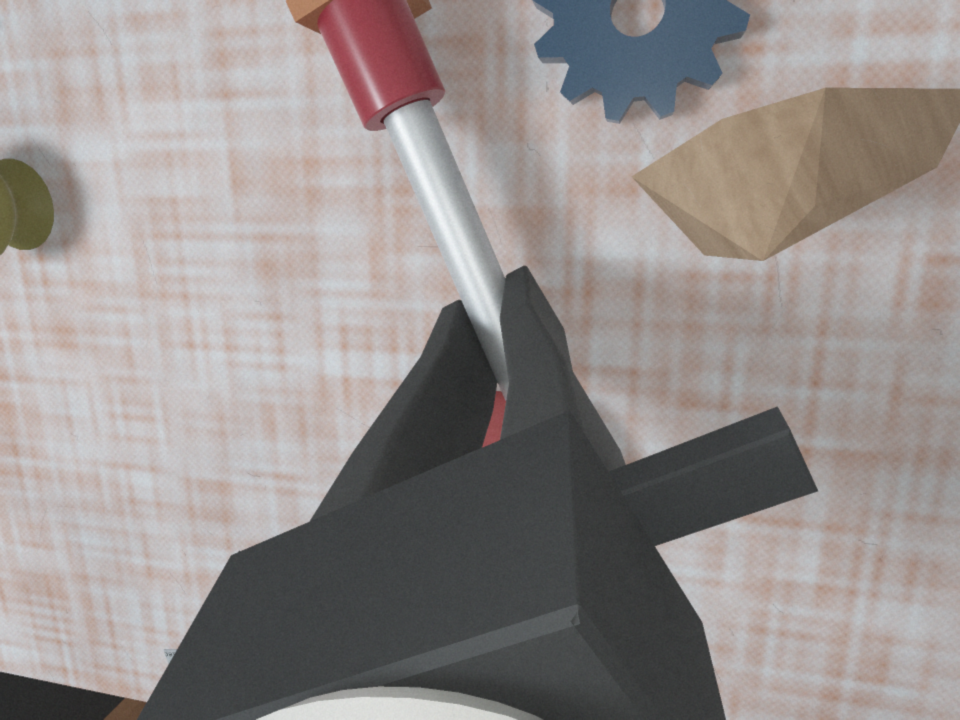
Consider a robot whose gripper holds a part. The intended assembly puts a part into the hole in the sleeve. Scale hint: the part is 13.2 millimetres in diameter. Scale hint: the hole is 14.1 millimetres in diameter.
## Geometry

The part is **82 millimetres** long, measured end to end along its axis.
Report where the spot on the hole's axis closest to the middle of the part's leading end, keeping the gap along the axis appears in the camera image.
(405, 111)
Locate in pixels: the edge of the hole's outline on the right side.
(430, 99)
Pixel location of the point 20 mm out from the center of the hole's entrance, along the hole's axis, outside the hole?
(437, 183)
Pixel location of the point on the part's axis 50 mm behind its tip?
(483, 290)
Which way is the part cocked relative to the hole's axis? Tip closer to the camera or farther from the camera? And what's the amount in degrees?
0°
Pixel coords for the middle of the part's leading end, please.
(407, 112)
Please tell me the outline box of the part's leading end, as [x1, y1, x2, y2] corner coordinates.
[383, 100, 430, 123]
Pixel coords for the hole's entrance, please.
(405, 110)
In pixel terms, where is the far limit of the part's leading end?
(409, 117)
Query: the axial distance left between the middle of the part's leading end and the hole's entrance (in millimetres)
0 mm
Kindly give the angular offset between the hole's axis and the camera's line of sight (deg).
76°
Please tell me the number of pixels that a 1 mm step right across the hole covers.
3.9
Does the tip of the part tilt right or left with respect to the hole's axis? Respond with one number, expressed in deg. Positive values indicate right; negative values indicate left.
+1
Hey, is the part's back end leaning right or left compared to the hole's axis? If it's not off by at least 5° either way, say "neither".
neither
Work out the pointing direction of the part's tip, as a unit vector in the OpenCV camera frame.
[-0.40, -0.91, -0.14]
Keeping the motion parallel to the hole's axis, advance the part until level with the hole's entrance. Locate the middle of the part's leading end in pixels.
(406, 111)
